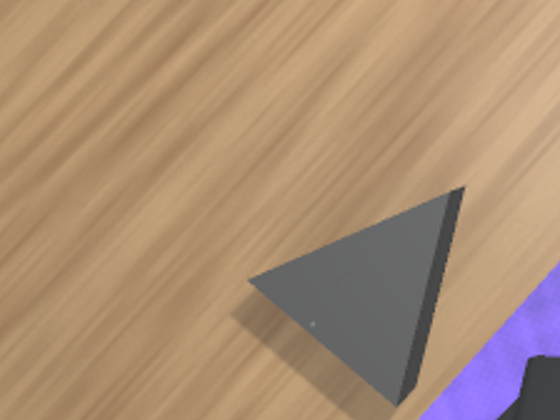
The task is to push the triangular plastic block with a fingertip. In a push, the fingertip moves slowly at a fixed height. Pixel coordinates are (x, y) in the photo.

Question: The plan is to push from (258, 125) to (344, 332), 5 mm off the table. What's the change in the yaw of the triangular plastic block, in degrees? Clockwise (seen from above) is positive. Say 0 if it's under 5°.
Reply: -64
